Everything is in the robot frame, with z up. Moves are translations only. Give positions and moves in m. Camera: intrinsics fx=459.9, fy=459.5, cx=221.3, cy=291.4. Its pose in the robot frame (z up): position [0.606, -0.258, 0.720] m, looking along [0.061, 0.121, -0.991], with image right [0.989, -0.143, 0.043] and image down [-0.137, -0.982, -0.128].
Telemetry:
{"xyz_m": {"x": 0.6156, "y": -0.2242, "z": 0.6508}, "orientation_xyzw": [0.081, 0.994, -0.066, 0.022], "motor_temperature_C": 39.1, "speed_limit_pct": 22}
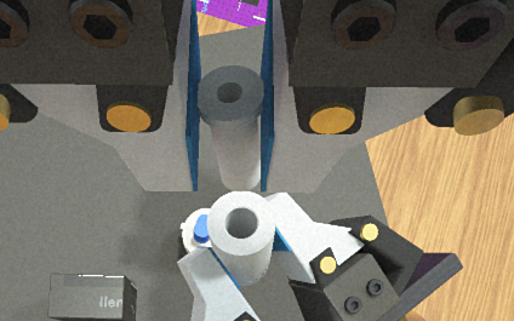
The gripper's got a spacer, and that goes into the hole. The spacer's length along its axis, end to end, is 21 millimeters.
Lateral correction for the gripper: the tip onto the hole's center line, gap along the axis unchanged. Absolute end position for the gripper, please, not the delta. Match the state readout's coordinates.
{"x": 0.6155, "y": -0.2231, "z": 0.6507}
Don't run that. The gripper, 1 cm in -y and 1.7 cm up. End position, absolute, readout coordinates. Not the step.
{"x": 0.6156, "y": -0.2342, "z": 0.6678}
